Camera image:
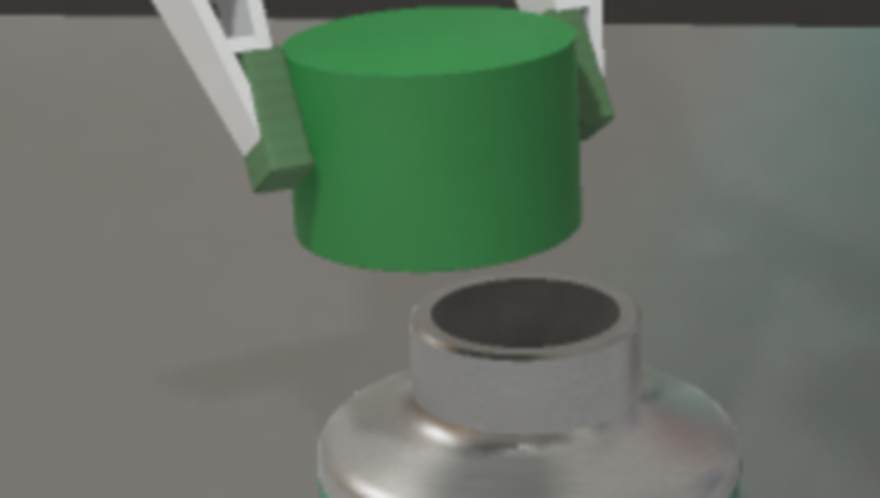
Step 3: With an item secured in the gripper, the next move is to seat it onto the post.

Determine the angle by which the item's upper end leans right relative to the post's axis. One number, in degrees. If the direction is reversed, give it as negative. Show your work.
Leading end at [438, 223]
20 mm back along its center line: [430, 82]
If it were straight, that would be at [434, 82]
The difference has a component of 3.3 px left
At about 7.47 px/mm, that's 3.3 / 7.47 = 0.4 mm
Its upper end leans asin(0.4 / 20) = 1° that way, so its leading end points right
=> -1

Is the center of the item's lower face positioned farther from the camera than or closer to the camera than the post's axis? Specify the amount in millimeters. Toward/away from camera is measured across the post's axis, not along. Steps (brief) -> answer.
Leading end at [438, 223], post at [525, 311]
Gap along the axis ≈ 18.8 mm
Pushed straight on, it lands at [442, 351]
Its miss has a component of 38.6 px closer to the camera
Scale that way ≈ 2.65 px/mm
Offset = 38.6 / 2.65 = 14.6 mm
=> 14.6 mm closer
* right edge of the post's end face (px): [636, 309]
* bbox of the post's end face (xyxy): [414, 272, 636, 354]
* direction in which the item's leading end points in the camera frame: [0.05, 0.97, 0.25]
